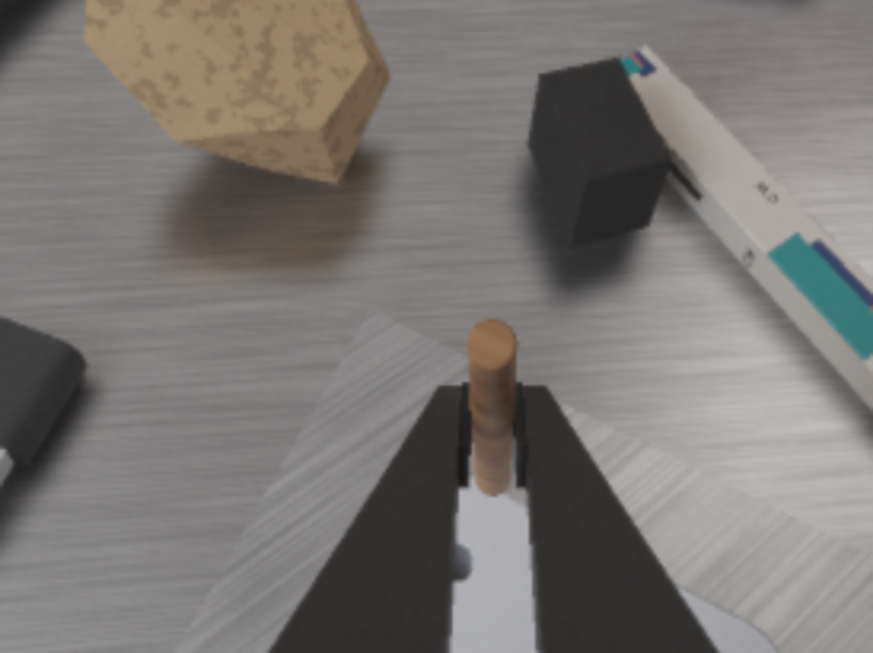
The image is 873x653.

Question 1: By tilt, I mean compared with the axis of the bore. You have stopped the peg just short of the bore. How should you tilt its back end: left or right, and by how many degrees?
Right, 4°
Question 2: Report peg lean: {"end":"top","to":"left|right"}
{"end":"top","to":"left"}
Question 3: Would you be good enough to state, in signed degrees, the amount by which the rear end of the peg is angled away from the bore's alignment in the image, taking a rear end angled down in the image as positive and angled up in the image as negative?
+4°
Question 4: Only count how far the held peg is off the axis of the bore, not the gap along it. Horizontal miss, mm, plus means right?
3 mm
